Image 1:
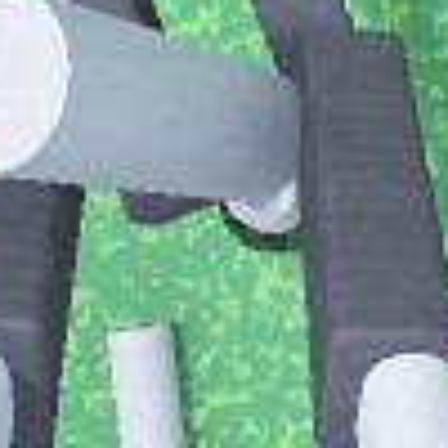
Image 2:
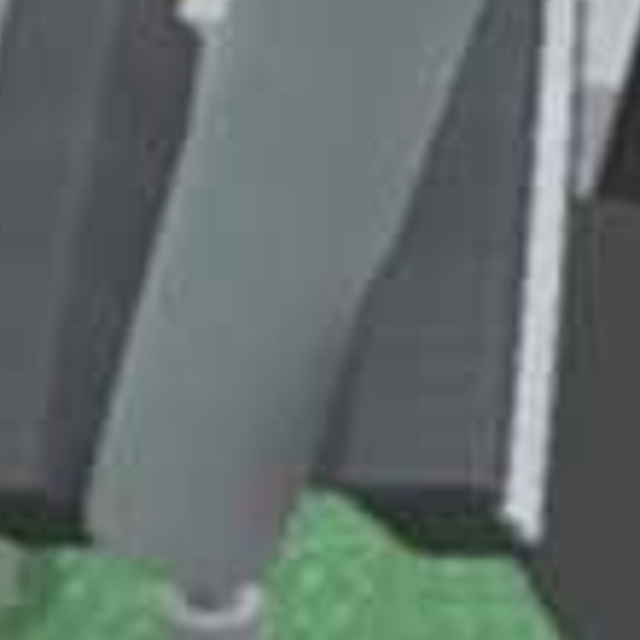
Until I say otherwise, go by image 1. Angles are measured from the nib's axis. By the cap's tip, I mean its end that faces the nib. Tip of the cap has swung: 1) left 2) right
2

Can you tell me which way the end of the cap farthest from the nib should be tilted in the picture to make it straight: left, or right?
Right

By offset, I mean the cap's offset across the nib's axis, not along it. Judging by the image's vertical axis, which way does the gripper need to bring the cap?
Down

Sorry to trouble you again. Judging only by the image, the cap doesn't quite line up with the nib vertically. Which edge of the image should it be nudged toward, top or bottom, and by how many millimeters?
Bottom, 4.1 mm

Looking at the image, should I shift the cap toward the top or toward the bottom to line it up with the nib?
Shift it toward the bottom of the image.
